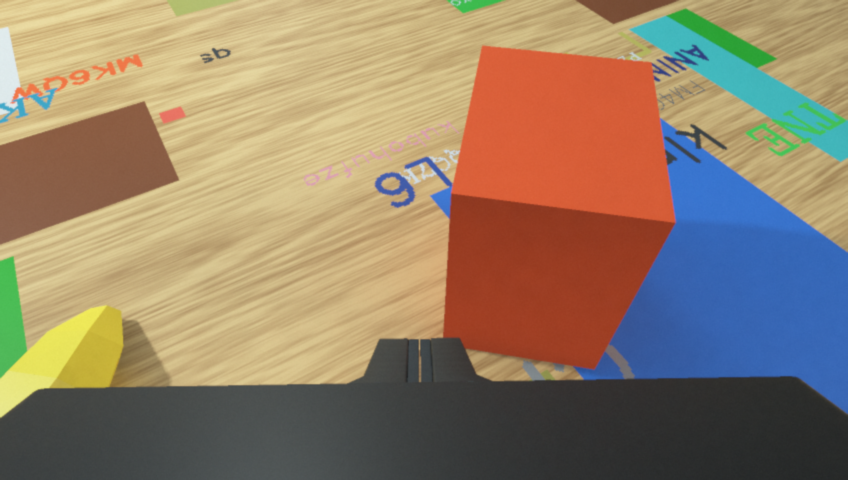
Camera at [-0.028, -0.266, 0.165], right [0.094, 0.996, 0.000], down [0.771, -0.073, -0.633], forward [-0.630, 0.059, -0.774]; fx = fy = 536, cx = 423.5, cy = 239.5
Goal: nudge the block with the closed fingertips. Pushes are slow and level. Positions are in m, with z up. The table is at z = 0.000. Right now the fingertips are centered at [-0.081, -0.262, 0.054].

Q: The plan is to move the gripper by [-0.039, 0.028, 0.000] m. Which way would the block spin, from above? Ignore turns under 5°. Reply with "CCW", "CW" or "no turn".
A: no turn
